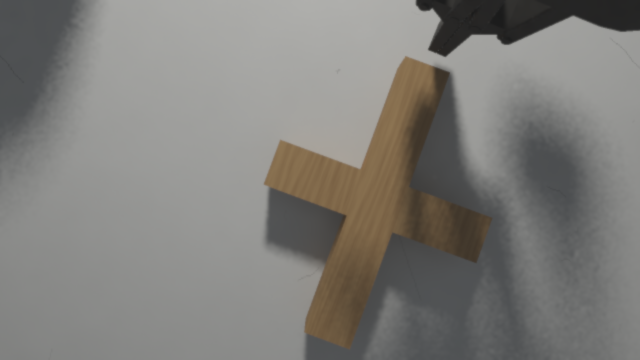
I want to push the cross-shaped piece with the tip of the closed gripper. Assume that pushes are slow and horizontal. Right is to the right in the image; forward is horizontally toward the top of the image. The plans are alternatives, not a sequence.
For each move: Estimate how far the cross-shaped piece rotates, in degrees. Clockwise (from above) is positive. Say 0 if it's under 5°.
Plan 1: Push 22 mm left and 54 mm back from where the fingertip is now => 0
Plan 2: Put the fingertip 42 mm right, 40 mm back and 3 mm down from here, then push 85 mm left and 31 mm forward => -30
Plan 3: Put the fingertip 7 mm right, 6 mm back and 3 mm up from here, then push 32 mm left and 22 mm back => -9
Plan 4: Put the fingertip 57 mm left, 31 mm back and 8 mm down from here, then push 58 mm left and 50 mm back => -22
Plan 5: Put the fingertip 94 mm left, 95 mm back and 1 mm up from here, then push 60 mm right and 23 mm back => -21
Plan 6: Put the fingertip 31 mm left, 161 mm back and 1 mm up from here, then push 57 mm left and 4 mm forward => 25
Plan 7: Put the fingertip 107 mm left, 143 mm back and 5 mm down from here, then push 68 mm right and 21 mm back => -27
